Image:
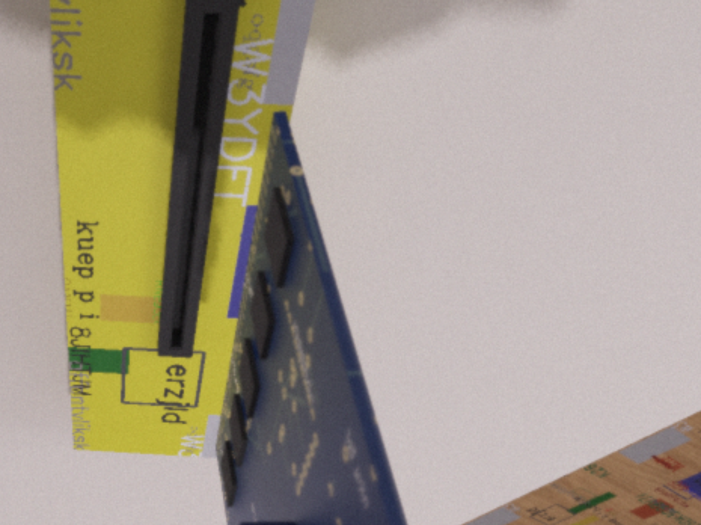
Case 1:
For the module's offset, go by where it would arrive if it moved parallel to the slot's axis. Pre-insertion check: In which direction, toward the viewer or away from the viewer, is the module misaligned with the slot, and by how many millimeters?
Toward the viewer, 4.4 mm
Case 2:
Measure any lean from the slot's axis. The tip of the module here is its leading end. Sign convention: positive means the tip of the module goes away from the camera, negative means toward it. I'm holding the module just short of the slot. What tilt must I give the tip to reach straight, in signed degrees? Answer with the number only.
3
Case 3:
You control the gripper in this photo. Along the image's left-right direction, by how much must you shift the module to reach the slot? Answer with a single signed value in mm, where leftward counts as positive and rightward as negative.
+9.2 mm
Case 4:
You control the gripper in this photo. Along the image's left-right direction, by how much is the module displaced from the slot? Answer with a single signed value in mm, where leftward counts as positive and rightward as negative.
-9.2 mm
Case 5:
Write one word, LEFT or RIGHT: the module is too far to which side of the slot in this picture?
RIGHT
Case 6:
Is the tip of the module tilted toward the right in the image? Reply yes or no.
no
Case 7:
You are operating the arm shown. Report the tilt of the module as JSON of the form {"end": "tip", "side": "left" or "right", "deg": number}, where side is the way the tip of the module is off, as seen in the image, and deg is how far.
{"end": "tip", "side": "left", "deg": 6}
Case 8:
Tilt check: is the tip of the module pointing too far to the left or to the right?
left
